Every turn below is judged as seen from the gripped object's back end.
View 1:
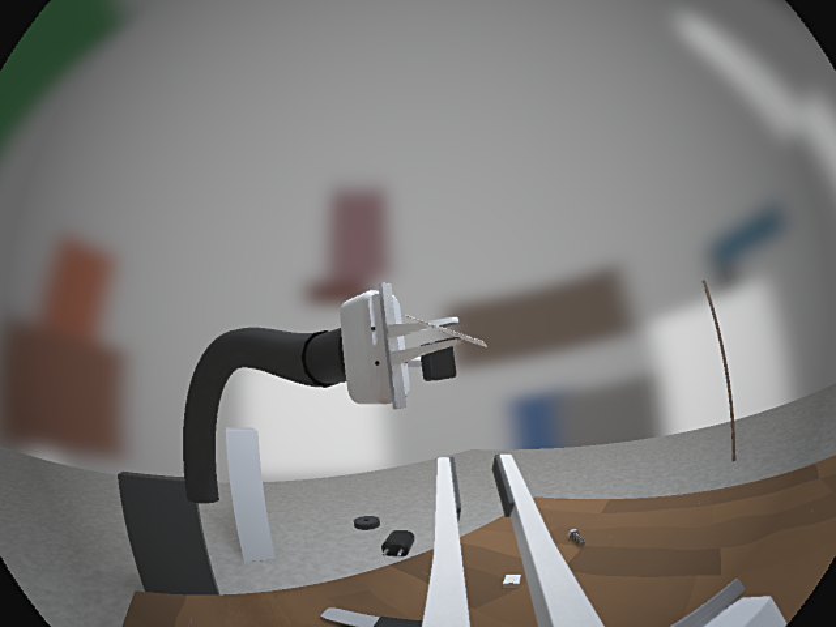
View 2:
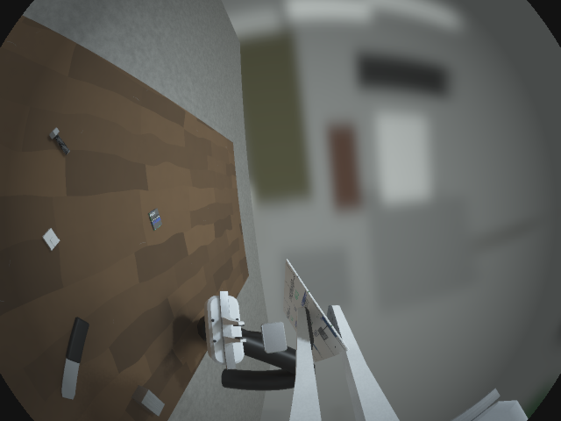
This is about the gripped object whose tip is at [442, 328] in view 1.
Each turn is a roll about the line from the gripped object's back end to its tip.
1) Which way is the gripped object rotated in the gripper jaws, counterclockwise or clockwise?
Counterclockwise
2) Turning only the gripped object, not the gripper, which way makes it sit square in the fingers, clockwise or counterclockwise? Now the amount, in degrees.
Clockwise, 28°
